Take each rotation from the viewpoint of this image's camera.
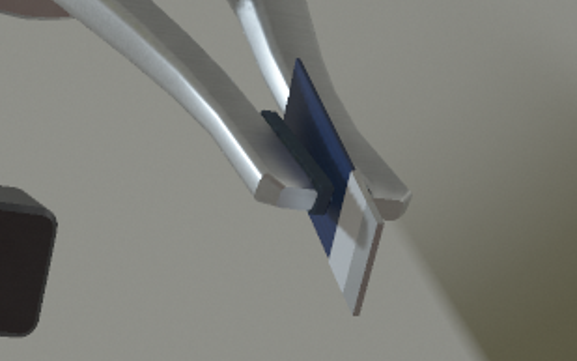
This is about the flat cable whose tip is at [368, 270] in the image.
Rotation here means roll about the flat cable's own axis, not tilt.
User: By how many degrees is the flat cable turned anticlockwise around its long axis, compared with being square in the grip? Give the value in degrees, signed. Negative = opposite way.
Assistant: 13
